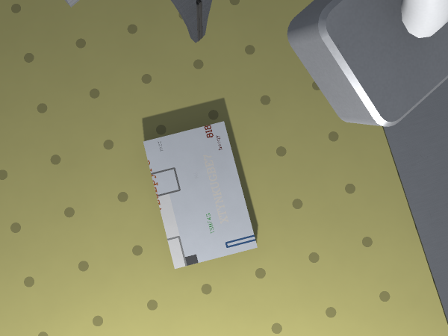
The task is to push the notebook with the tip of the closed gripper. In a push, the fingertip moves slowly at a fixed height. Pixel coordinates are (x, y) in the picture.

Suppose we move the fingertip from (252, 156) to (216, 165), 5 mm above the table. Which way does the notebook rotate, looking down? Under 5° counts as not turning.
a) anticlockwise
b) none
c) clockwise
a
